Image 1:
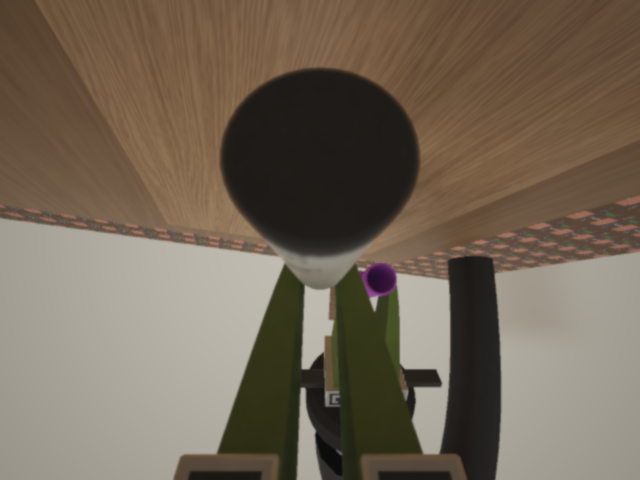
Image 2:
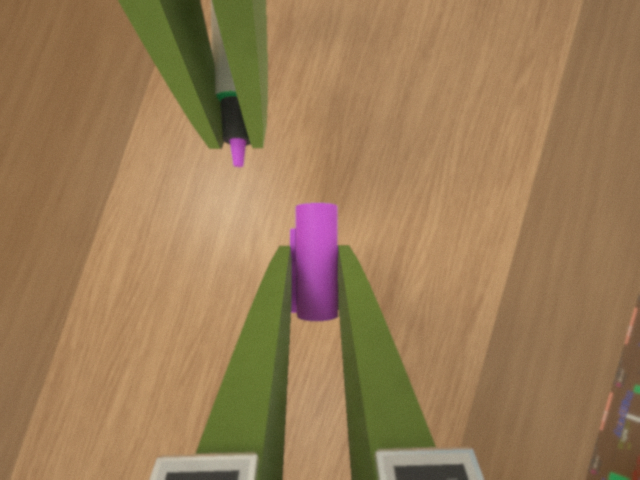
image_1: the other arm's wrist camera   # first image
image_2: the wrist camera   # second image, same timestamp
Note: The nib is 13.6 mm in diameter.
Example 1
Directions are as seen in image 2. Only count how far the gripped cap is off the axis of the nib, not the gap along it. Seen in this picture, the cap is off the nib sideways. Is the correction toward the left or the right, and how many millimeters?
Toward the left, 32.3 mm
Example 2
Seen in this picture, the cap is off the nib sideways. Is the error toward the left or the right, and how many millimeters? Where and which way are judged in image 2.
Toward the right, 32.3 mm
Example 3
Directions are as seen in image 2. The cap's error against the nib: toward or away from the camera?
Toward
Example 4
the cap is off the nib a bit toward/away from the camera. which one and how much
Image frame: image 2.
toward, 5.7 mm
